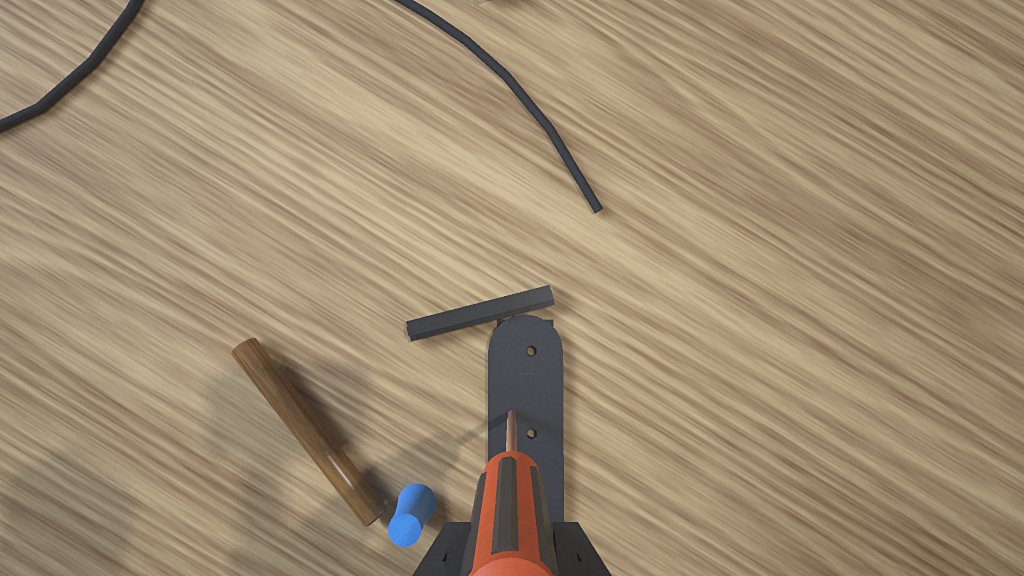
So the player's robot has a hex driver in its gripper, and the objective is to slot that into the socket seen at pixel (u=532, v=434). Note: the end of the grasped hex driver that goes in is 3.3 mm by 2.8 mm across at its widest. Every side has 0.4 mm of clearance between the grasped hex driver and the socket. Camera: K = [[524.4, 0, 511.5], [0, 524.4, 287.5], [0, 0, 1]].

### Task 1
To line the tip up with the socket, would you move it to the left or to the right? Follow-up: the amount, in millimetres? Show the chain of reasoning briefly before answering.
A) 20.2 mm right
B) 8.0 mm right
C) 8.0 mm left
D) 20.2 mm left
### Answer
Tip at [511, 414], socket at [532, 434]
Gap along the axis ≈ 1.8 mm
Pushed straight in, it lands at [511, 413]
Its miss has a component of 20.6 px to the left
Scale that way ≈ 2.56 px/mm
Offset = 20.6 / 2.56 = 8.0 mm
Final answer: B
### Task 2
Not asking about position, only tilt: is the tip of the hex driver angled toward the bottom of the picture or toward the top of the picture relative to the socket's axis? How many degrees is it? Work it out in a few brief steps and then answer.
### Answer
Tip at [511, 414]
50 mm back along its center line: [511, 450]
If it were straight, that would be at [511, 450]
The difference has a component of 0.0 px toward the top of the picture
At about 3.45 px/mm, that's 0.0 / 3.45 = 0.0 mm
Its back end leans asin(0.0 / 50) = 0° that way
Final answer: 0 degrees
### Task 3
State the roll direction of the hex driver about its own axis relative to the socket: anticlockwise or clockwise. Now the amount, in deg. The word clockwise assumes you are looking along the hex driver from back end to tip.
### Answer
Hard to tell from this view: probably between 24 degrees clockwise and 4 degrees anticlockwise. A closer look or another angle would help.
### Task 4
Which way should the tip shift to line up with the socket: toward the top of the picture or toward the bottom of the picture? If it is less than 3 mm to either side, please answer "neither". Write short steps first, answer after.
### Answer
Tip at [511, 414], socket at [532, 434]
Gap along the axis ≈ 1.8 mm
Pushed straight in, it lands at [511, 413]
Its miss has a component of 21.2 px toward the top of the picture
Scale that way ≈ 2.58 px/mm
Offset = 21.2 / 2.58 = 8.2 mm
Final answer: Down
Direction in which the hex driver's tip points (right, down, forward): [0.00, 0.02, 1.00]
